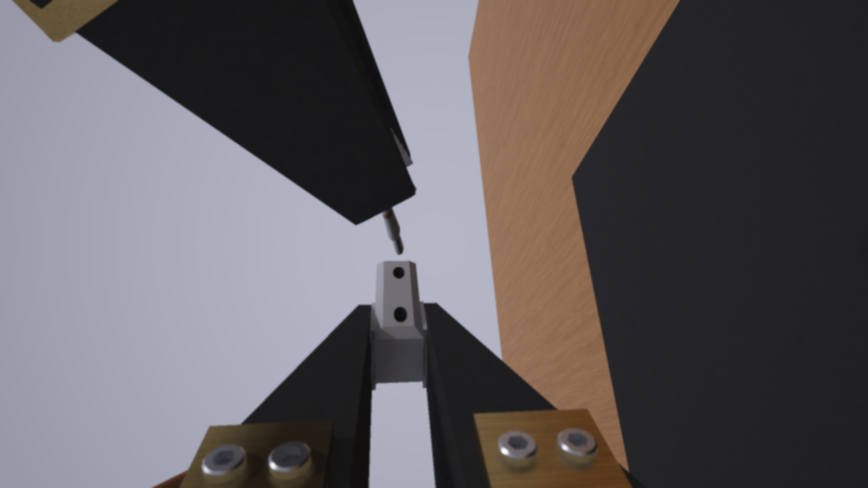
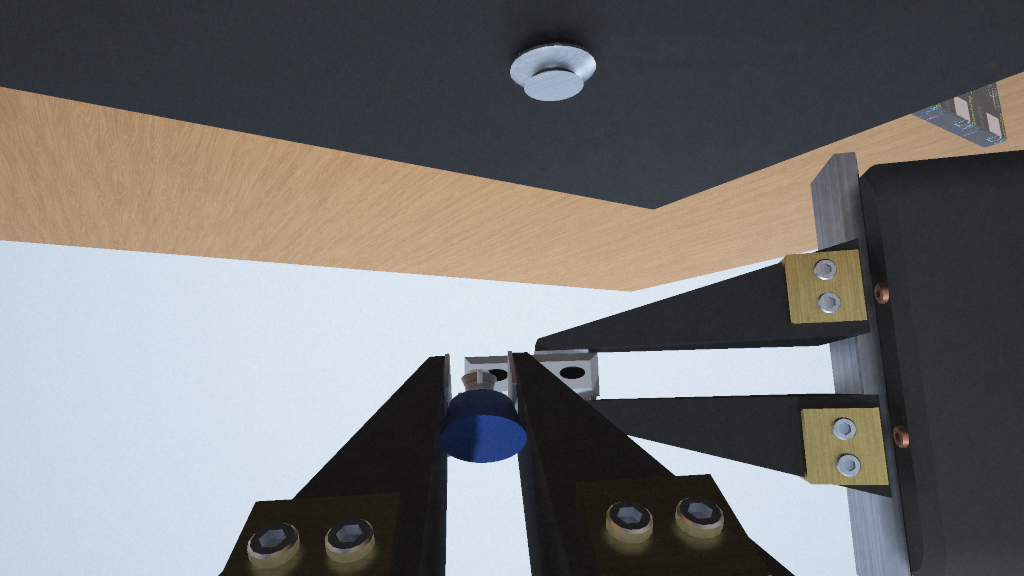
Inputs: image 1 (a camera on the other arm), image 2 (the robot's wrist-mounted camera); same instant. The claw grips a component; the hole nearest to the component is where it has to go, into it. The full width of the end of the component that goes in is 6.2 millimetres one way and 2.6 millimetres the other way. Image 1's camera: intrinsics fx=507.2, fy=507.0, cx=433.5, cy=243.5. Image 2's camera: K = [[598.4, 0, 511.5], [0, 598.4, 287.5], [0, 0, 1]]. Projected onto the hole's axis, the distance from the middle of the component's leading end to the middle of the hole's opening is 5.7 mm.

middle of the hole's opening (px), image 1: [398, 272]
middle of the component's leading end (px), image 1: [399, 248]
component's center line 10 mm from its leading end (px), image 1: [390, 221]
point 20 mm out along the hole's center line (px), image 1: [398, 209]
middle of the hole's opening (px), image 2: [495, 375]
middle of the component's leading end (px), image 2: [478, 373]
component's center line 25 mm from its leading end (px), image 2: [480, 396]
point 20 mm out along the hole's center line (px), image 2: [484, 373]
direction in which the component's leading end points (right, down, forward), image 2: [-0.07, -0.07, 0.99]
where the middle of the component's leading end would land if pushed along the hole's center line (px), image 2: [481, 374]
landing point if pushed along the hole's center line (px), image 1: [399, 265]
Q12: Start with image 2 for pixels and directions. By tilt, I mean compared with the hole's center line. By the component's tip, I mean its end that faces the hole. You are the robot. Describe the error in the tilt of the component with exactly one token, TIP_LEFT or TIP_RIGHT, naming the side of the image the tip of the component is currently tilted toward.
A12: TIP_LEFT
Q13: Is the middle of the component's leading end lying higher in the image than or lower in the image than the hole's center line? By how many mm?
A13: 0.3 mm higher
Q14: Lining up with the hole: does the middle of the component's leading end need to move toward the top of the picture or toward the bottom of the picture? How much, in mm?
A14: 0.3 mm down
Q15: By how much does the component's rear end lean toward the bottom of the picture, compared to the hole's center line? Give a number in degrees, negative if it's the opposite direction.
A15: 14
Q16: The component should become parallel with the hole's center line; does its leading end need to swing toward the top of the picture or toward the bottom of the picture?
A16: down
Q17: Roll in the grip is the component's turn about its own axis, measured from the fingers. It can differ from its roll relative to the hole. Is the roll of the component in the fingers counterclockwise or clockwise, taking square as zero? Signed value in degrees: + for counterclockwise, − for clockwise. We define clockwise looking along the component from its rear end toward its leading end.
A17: -2
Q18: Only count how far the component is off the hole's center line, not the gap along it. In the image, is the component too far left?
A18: Yes
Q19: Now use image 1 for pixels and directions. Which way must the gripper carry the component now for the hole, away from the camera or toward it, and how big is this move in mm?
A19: Toward the camera, 4.0 mm.
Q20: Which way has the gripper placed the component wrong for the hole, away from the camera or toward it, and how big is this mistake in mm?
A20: Away from the camera, 4.0 mm.
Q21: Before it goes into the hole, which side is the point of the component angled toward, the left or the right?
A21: It's angled toward the right.
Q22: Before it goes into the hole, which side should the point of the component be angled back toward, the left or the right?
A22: It should be angled back toward the left.
